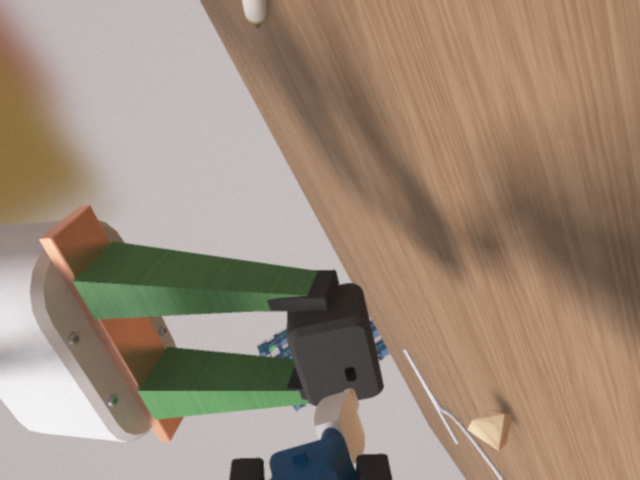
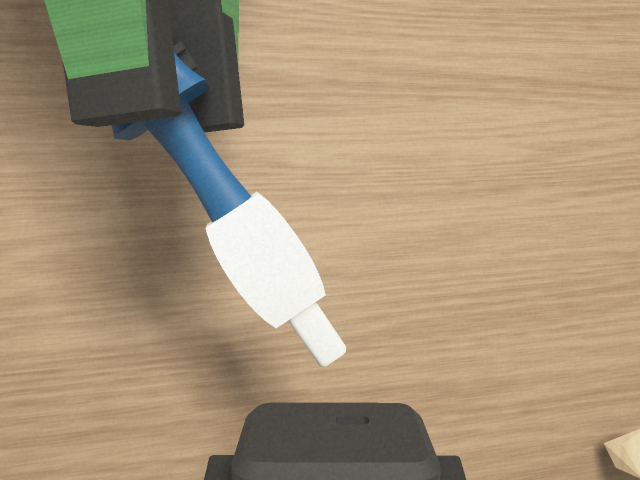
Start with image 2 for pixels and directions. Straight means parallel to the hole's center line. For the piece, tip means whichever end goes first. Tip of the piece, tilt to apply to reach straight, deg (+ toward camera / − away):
8.8°
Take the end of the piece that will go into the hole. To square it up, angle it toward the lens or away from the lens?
Toward the lens
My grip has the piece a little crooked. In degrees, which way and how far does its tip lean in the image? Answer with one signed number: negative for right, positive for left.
-31.7°
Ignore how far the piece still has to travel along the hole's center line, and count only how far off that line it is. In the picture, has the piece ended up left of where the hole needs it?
Yes
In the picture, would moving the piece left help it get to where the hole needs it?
No
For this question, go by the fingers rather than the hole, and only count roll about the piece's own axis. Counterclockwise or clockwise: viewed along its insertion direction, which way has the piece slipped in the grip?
It has slipped counterclockwise in the grip.
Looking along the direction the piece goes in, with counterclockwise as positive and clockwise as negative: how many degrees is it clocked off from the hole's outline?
9.0°
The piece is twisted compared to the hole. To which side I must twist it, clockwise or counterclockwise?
Clockwise
